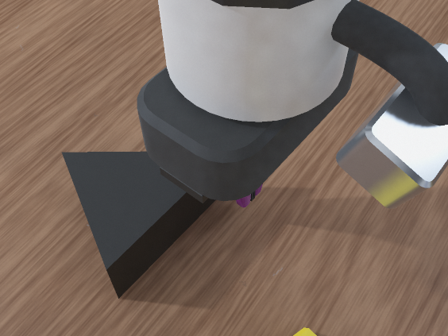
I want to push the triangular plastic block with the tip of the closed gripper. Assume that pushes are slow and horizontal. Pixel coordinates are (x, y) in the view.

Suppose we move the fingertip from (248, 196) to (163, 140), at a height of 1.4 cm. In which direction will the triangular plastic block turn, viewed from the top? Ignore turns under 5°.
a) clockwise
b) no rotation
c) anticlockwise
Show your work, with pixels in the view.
In the view, it goes mostly left.
The center of mass is at (138, 204).
The push's line passes above the center of mass.
Pushing left, above the center of mass, turns it counterclockwise.
Answer: c
